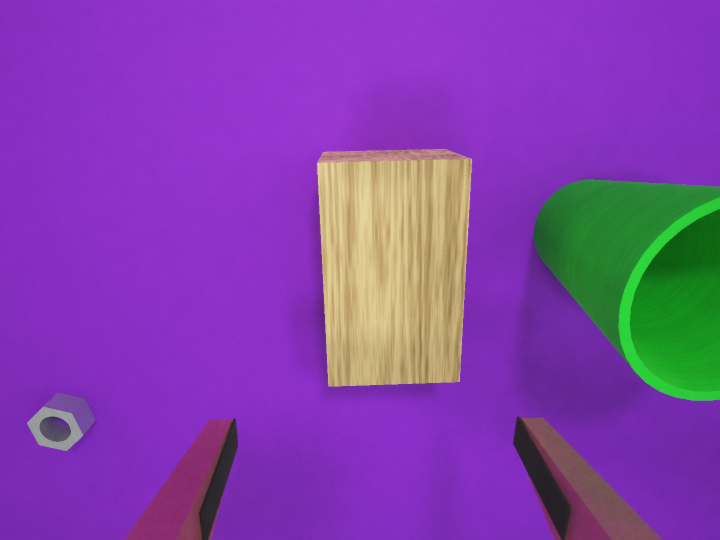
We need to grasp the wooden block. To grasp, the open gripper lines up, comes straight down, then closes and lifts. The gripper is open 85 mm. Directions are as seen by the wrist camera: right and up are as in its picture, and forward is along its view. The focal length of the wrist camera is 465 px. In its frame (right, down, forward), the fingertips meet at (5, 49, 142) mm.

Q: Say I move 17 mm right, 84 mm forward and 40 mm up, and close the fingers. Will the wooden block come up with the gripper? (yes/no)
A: yes

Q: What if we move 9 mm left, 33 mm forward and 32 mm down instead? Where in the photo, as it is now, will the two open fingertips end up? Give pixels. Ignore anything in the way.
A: (235, 486) and (461, 484)

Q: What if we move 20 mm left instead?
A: (169, 432) and (448, 429)
